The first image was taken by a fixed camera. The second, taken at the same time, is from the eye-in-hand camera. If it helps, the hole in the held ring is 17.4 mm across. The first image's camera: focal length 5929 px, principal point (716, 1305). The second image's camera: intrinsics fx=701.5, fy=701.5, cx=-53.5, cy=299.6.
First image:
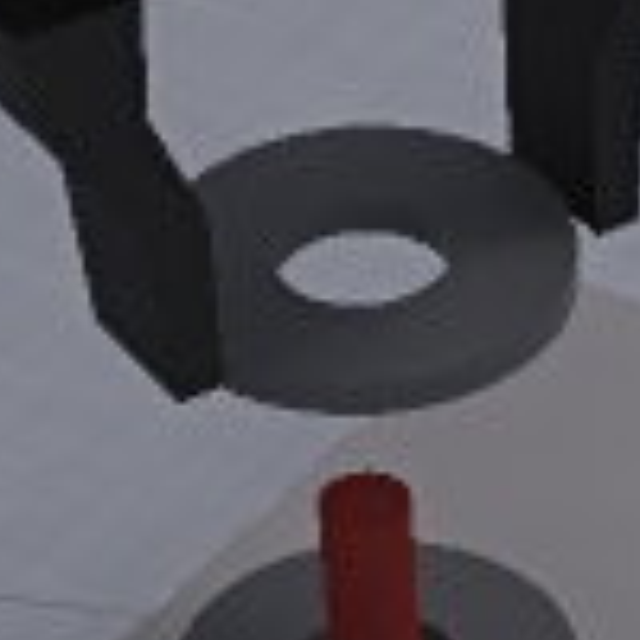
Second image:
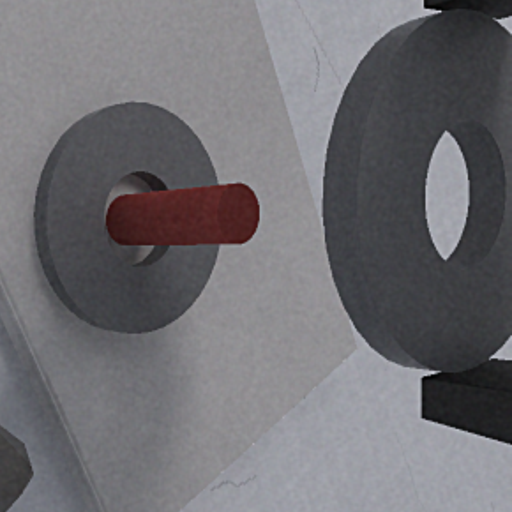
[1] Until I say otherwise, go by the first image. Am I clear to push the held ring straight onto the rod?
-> Yes. It's lined up and straight, so push it straight on.
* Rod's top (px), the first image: (364, 500)
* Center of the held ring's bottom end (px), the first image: (363, 285)
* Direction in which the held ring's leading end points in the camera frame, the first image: [0.01, 0.70, 0.72]
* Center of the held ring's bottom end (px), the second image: (430, 197)
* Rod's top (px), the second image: (238, 213)
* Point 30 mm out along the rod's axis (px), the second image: (449, 201)
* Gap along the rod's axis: 27.0 mm
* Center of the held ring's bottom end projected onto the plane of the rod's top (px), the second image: (245, 208)
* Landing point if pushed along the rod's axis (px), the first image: (378, 506)
